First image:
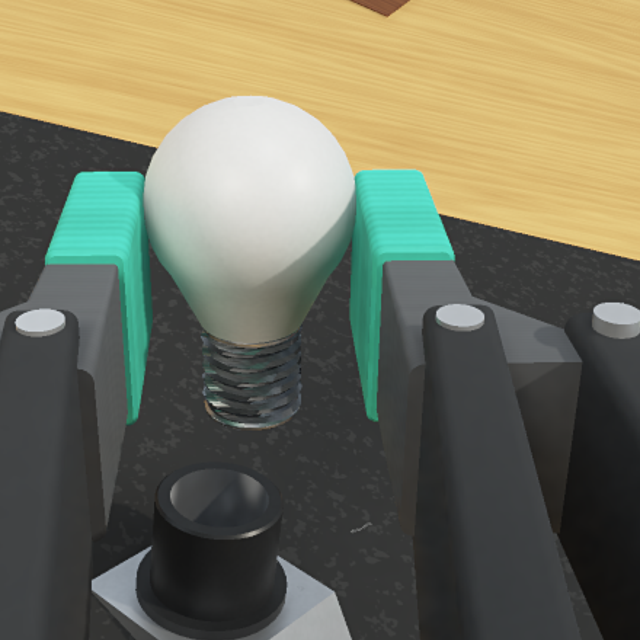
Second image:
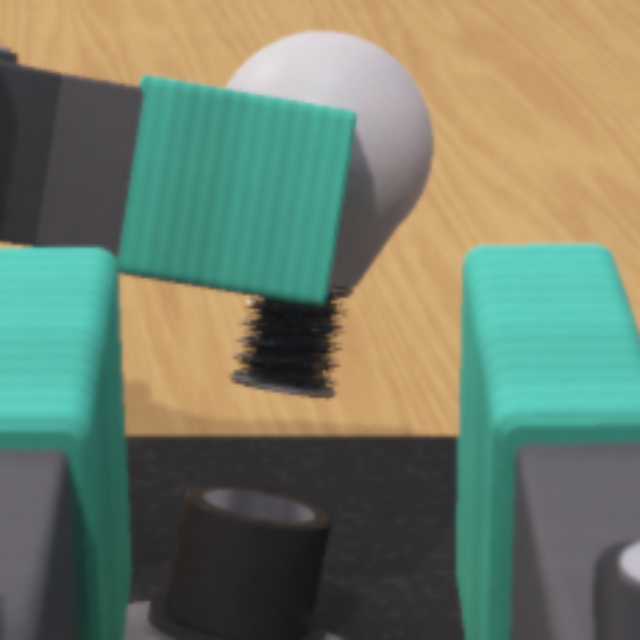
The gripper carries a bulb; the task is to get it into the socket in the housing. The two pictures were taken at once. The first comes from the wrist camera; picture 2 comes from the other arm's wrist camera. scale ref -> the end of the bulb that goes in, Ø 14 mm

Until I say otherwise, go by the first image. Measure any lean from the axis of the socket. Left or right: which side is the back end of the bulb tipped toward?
Left
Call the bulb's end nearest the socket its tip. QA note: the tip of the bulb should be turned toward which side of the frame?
Left
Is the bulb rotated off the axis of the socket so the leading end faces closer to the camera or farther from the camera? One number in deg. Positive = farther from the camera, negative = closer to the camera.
1.4
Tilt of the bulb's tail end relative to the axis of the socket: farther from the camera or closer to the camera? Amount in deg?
1.4° closer
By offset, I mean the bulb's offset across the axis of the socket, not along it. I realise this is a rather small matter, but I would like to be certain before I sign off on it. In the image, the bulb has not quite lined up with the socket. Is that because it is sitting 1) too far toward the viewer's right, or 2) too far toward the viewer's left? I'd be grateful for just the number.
1
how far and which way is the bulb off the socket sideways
3.4 mm right
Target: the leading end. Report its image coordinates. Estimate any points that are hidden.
x=252, y=405
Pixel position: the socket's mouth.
x=219, y=496
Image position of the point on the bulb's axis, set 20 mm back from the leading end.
x=251, y=278
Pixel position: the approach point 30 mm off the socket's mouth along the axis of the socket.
x=236, y=314
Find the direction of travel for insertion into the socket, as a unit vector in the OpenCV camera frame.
[-0.10, 0.91, 0.41]
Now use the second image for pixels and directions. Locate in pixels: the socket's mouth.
x=259, y=505
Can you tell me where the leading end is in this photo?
x=282, y=389
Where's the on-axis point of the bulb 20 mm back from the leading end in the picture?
x=308, y=230
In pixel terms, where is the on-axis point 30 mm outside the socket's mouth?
x=303, y=275
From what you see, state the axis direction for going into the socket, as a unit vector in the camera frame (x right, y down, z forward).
[-0.19, 0.96, 0.19]
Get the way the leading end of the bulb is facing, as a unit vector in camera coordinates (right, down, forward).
[-0.17, 0.98, 0.10]
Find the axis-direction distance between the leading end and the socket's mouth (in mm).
15.9
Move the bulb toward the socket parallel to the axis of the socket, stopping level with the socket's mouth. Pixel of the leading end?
x=258, y=511
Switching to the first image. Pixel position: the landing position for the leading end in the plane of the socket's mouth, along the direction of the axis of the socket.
x=242, y=498
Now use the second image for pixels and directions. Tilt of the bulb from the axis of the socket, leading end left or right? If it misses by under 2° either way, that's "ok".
ok
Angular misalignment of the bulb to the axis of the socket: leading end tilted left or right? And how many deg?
1.5° right
